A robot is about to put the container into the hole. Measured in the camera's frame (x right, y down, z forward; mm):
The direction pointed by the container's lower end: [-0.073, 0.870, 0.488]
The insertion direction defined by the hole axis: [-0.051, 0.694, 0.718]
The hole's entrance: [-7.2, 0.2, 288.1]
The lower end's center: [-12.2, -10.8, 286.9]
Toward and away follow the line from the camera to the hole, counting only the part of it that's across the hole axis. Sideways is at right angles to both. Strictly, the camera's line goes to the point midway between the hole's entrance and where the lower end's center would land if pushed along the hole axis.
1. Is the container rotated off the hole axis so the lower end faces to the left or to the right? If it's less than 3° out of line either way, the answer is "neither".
neither
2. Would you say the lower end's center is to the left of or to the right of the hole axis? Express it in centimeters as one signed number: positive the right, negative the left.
-0.55
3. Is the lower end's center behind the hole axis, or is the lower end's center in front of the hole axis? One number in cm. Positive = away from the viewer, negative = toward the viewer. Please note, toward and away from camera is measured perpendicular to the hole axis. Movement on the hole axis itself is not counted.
0.71
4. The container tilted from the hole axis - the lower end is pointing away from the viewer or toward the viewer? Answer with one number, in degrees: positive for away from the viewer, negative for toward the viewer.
-17
